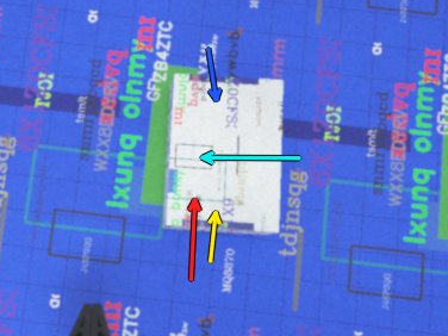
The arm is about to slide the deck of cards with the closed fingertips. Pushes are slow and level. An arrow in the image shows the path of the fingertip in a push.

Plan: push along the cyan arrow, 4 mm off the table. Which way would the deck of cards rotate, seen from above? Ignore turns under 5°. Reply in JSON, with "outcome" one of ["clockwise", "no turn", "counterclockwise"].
{"outcome": "no turn"}
